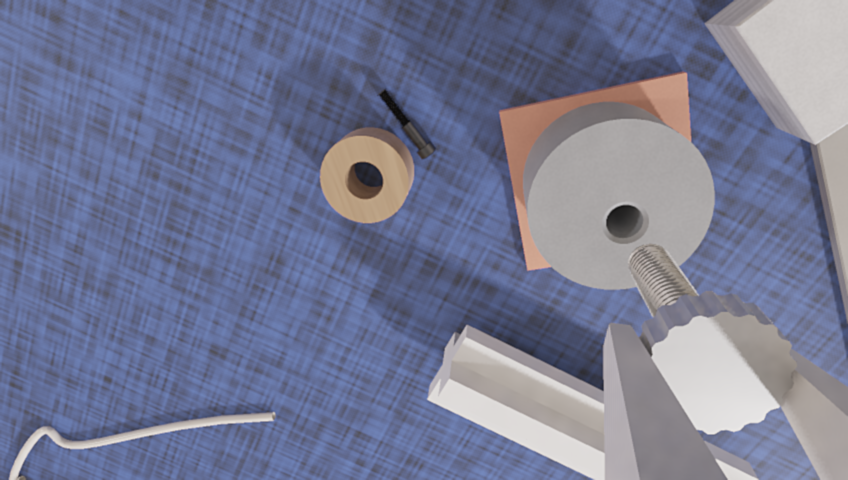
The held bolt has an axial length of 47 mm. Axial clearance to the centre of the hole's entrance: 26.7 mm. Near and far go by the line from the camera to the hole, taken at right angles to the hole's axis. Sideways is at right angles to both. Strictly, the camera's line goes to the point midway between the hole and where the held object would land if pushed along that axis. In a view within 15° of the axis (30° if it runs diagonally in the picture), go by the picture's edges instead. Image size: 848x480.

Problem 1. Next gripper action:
It's lined up and straight, so slide it straight in.
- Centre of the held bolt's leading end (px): (648, 261)
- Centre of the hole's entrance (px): (625, 223)
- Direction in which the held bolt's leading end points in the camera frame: [0.12, -0.38, 0.92]
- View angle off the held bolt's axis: 28 deg
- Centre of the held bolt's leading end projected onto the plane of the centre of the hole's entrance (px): (625, 223)
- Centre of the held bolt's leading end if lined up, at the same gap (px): (648, 261)
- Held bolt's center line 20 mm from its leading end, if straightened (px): (671, 300)
